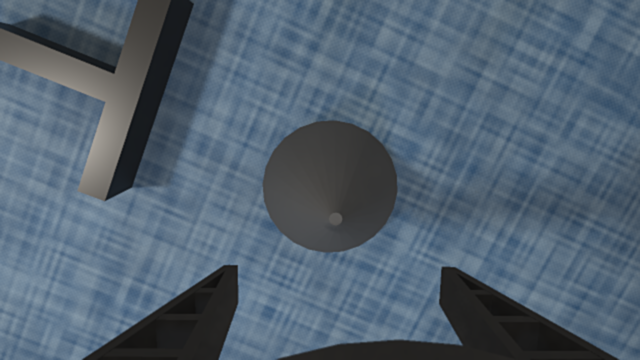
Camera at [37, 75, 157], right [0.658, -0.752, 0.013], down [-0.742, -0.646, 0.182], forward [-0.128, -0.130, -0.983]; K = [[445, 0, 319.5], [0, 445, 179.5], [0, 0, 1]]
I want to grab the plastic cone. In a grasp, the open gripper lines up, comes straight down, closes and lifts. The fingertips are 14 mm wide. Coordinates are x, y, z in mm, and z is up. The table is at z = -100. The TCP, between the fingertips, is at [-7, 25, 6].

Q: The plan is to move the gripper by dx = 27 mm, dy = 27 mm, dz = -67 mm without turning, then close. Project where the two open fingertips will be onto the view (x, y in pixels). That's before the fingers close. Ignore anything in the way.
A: [252, 154] and [400, 156]

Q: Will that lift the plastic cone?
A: No
